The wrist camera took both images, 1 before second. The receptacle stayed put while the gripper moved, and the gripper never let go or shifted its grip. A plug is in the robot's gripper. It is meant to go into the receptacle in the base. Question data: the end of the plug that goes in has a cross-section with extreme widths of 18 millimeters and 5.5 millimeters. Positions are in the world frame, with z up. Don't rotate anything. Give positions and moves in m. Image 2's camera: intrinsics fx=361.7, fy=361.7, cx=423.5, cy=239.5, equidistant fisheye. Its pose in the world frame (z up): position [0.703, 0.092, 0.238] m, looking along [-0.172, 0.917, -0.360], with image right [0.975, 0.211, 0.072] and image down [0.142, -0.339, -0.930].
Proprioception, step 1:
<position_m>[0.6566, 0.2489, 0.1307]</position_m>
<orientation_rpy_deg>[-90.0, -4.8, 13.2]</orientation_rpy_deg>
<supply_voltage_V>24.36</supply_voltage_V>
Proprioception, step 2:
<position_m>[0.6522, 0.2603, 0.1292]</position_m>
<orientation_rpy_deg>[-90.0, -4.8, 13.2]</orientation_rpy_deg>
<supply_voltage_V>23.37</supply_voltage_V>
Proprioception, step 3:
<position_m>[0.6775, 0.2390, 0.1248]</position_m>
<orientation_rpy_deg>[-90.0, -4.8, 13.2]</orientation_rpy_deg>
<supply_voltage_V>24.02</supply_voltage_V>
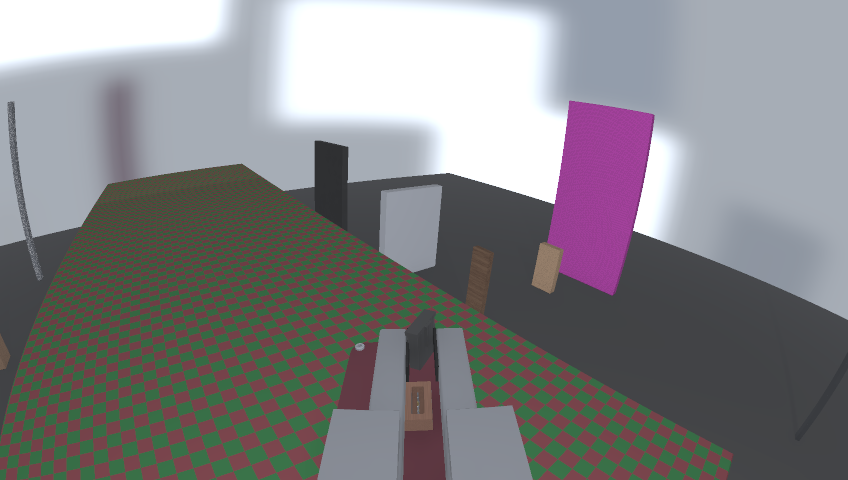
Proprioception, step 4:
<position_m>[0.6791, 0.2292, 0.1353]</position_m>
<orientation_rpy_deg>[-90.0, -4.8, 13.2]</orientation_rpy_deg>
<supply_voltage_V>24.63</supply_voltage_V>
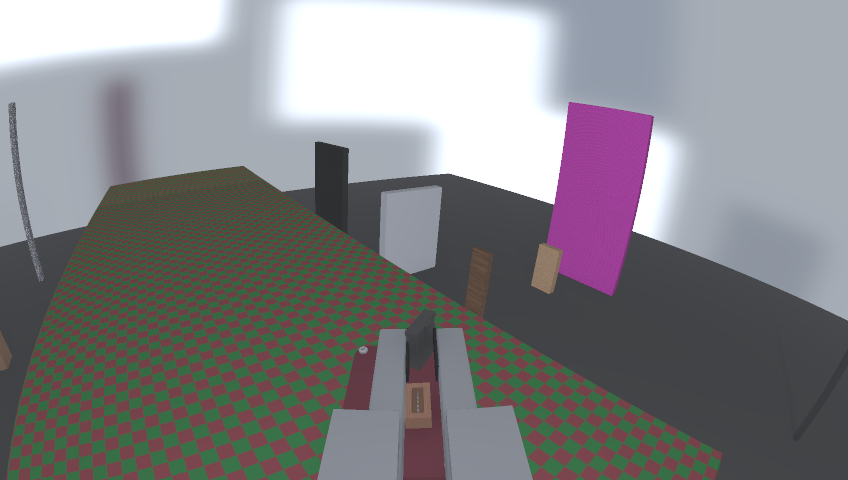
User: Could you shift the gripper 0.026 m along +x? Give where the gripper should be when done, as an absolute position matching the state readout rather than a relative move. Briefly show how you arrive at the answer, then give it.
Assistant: Now at [0.6791, 0.2292, 0.1353]
Move by [0.0260, 0.0000, 0.0000]
x: 0.6791 + 0.0260 = 0.7051
y: 0.2292 + 0.0000 = 0.2292
z: 0.1353 + 0.0000 = 0.1353
Answer: [0.7051, 0.2292, 0.1353]

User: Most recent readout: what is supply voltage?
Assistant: 24.63 V
